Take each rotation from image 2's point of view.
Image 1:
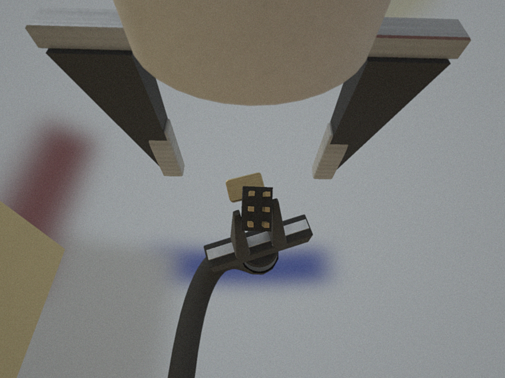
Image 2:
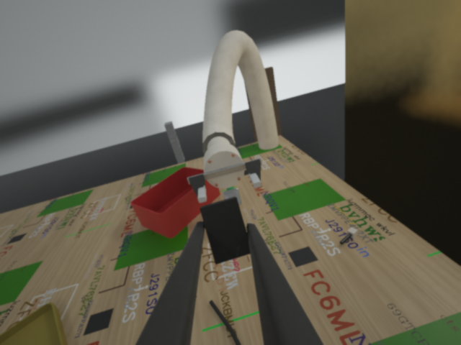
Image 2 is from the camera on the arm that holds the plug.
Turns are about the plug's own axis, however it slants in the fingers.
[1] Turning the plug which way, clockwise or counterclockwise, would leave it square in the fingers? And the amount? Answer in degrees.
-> 19 degrees clockwise

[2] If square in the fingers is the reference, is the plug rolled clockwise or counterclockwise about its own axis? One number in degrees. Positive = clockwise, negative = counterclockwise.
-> -19
